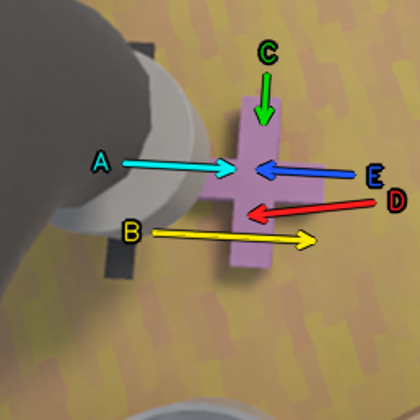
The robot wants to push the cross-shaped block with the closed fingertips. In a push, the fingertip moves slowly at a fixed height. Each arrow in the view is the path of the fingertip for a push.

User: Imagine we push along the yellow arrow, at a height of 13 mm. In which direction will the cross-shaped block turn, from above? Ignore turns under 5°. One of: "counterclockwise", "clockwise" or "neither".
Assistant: counterclockwise
